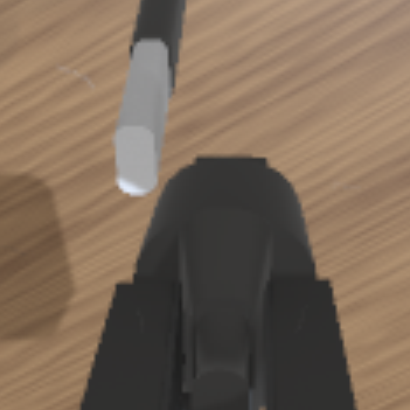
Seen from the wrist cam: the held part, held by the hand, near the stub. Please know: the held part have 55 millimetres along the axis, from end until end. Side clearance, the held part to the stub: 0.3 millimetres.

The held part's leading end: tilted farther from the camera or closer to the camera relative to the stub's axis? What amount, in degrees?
0°
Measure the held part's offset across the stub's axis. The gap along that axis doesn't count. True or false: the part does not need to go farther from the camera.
False
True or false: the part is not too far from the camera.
True
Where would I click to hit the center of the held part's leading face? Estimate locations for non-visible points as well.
(230, 205)
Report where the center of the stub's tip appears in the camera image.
(135, 160)
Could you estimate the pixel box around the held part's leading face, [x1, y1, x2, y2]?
[194, 154, 267, 254]
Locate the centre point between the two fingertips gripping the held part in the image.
(224, 315)
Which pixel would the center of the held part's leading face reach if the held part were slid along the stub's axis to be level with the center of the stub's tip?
(233, 130)
